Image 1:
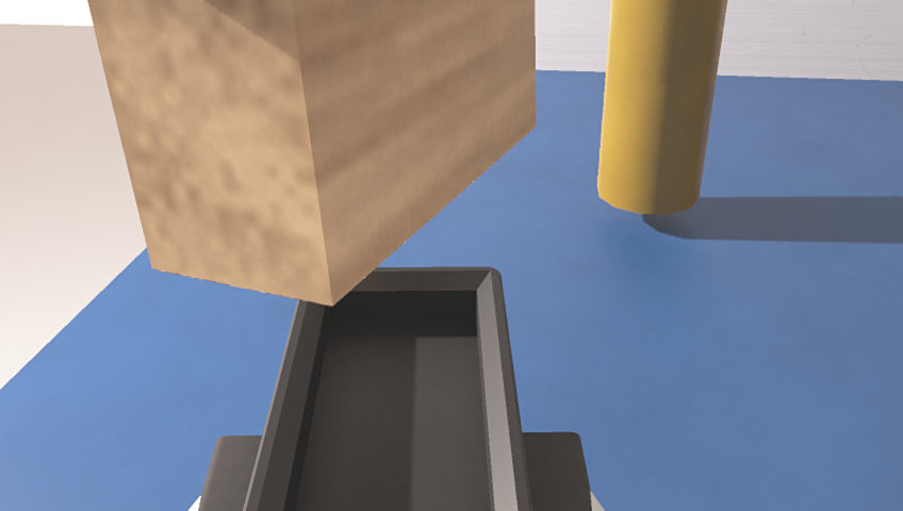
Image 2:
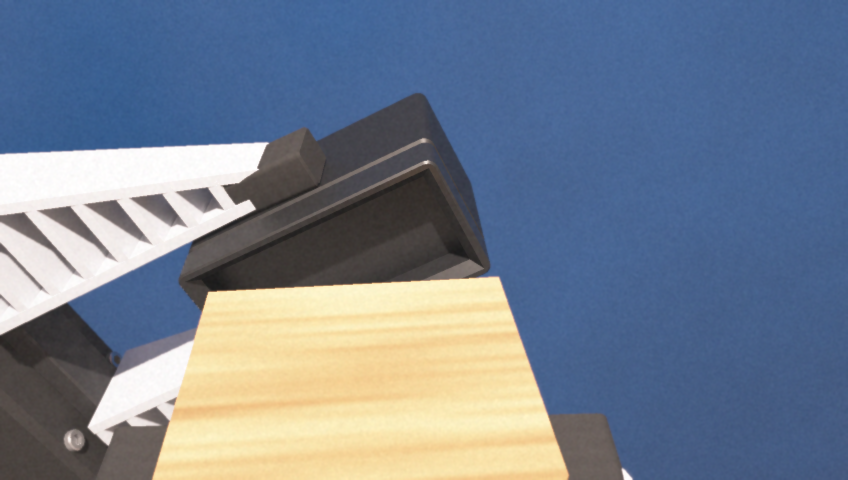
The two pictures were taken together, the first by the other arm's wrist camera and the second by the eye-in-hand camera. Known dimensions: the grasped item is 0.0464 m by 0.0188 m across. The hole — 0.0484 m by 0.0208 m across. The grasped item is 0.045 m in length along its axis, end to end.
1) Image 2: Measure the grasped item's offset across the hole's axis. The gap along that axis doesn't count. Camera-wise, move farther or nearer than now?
Farther

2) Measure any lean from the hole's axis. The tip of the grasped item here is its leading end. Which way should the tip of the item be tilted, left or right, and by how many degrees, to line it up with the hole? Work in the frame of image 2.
Right, 2 degrees

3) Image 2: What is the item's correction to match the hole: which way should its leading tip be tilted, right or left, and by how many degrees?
Right, 2 degrees

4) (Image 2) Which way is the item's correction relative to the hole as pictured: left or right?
Left

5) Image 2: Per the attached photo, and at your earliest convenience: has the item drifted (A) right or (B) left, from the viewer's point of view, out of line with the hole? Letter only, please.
A

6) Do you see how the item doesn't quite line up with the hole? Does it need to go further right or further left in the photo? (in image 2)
It needs to go further left.

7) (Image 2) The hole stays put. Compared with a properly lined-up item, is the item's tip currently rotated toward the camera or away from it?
The tip is rotated 5° away from the camera.

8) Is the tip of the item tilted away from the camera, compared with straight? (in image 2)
Yes

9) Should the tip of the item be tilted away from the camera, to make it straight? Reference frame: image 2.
No

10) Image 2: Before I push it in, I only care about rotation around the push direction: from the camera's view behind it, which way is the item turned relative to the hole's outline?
Clockwise

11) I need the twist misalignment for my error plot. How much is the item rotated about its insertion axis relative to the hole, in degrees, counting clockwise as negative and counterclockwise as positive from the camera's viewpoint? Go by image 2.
-26°
